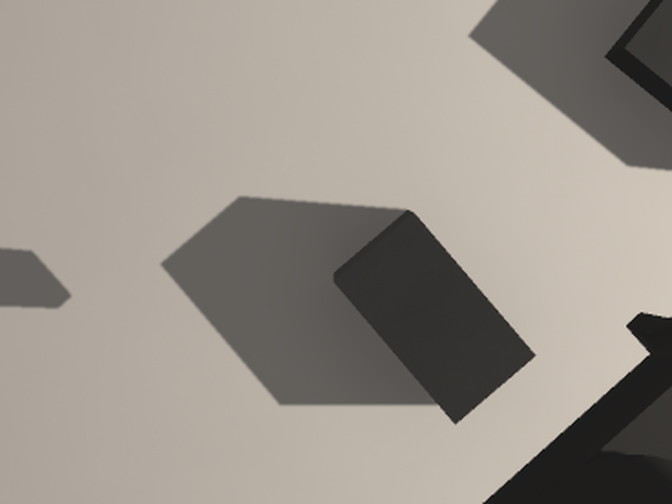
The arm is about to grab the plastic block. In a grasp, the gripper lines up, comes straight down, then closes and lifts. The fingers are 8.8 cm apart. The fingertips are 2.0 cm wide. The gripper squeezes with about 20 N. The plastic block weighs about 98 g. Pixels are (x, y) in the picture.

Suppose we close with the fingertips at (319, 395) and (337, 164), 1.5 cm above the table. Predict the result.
A finger catches its edge, and pushes it aside.
